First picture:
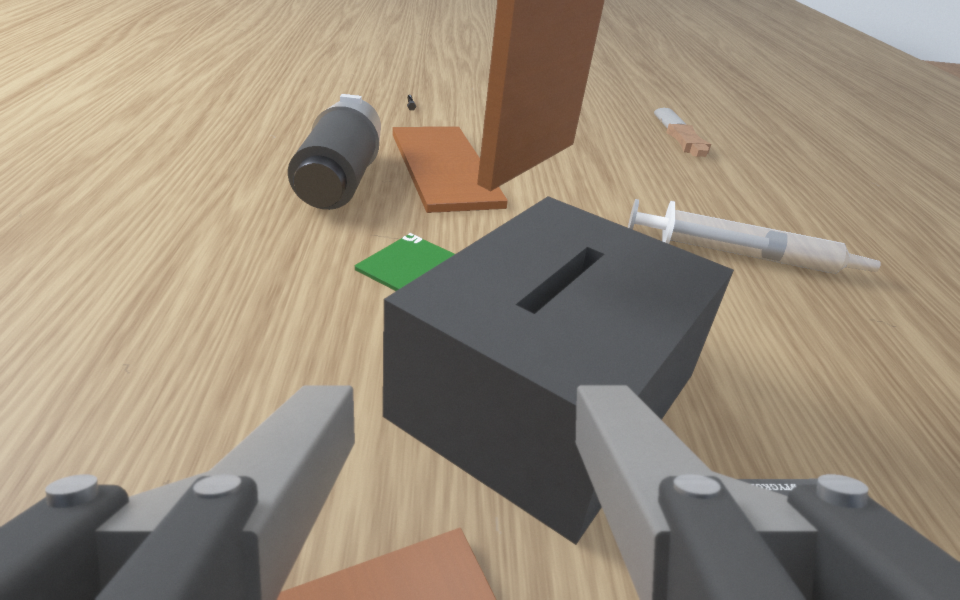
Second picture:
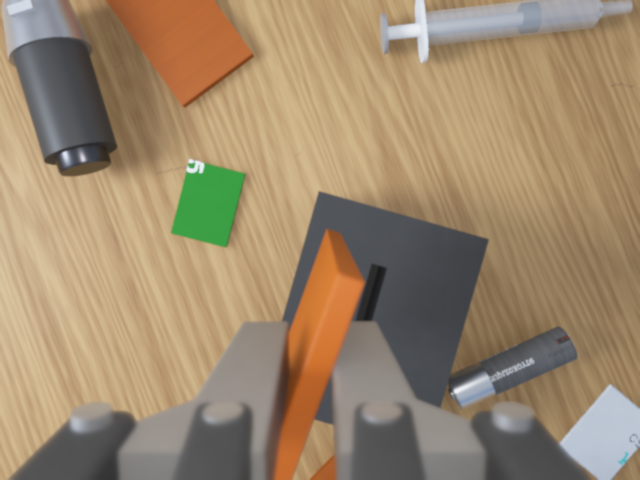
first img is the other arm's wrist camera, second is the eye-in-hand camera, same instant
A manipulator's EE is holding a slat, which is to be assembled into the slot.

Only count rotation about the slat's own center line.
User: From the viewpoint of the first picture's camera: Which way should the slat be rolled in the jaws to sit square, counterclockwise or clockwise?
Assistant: counterclockwise
